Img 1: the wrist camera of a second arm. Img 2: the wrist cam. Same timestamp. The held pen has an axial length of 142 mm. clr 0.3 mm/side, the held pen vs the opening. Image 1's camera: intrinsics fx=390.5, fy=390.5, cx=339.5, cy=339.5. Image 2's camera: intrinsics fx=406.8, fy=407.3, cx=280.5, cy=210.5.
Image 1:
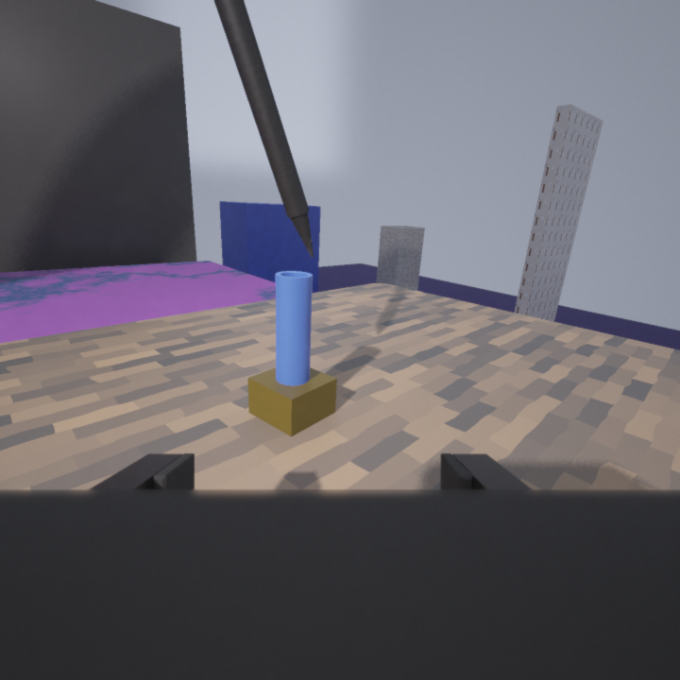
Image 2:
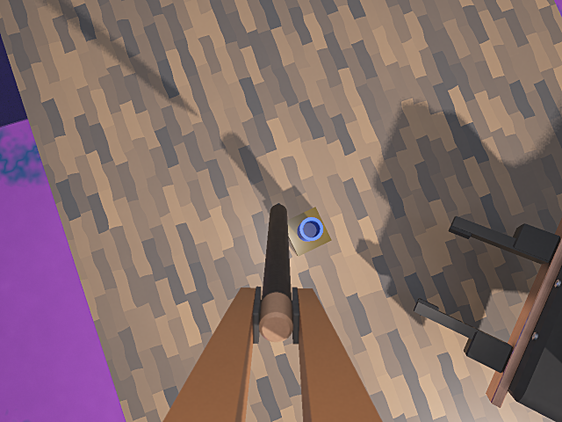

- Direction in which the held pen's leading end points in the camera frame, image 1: [0.28, 0.85, 0.46]
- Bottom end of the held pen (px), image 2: x=278, y=203
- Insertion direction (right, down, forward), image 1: [-0.05, 0.94, 0.34]

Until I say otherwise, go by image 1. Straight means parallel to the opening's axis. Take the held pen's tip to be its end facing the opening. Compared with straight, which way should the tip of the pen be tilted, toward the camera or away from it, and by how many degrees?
Toward the camera, 7.3°

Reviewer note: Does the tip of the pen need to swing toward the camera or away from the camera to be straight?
The tip needs to swing 7.3° toward the camera.

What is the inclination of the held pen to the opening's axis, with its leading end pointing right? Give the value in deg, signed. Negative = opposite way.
19.5

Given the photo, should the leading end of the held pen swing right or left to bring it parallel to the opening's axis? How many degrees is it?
19.5° left
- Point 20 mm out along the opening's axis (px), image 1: x=294, y=222
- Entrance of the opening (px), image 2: x=311, y=228
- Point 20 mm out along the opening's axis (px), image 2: x=314, y=227
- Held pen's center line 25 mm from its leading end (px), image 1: x=294, y=202

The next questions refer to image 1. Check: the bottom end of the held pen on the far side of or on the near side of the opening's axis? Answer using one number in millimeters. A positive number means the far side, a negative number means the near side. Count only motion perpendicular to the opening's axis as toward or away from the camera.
24.8

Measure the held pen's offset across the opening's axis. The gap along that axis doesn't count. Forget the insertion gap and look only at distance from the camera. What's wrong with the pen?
Too far from the camera.
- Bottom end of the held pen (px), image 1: x=312, y=257
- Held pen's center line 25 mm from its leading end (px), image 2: x=278, y=214
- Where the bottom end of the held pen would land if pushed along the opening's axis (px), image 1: x=312, y=265
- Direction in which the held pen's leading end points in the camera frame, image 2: [0.00, -0.27, 0.96]
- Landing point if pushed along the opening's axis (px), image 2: x=278, y=204
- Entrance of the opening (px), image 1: x=294, y=274
